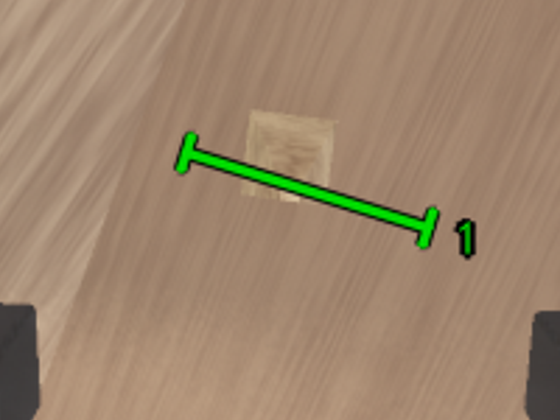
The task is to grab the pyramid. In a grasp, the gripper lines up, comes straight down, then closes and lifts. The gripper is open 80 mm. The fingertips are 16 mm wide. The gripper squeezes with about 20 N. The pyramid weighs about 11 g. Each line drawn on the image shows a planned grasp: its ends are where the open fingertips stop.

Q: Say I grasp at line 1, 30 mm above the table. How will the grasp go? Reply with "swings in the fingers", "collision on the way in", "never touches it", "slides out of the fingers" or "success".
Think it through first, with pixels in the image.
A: Open fingertips: [186, 152] and [427, 228]
Way in: clear.
The fingers overlap it by 18 mm from their tips.
Width at the pads: 15 mm
Once gripped, the pads press on it about 15° from head-on.
Weight: about 11 g
Center of mass: [289, 166], 1 mm horizontally from the middle of where it's gripped
The pads can hold that.
Answer: success
